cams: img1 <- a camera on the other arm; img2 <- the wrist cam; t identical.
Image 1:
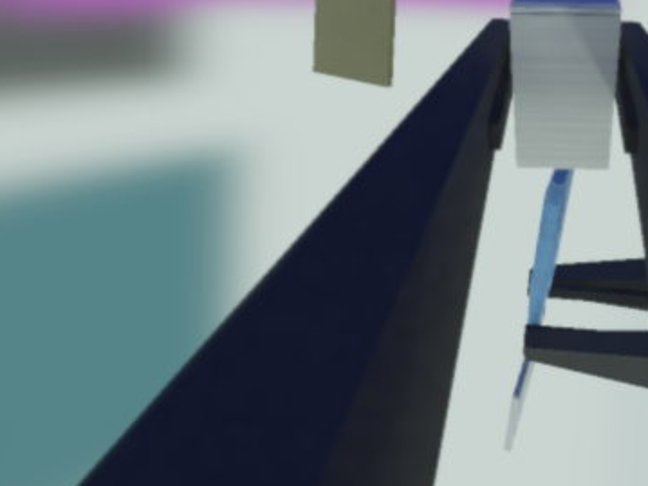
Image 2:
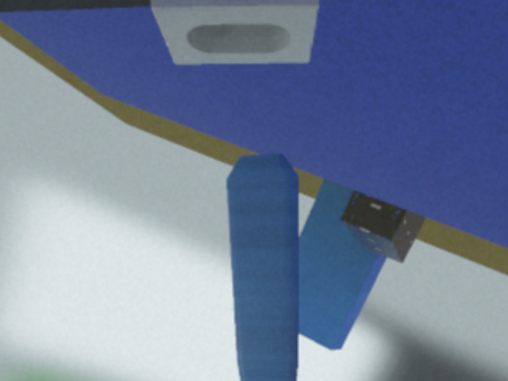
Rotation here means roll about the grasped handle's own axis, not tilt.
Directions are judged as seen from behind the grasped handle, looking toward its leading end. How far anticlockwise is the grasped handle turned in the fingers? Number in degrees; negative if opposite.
14

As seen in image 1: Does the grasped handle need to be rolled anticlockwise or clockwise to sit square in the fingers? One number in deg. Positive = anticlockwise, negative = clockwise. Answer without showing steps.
14
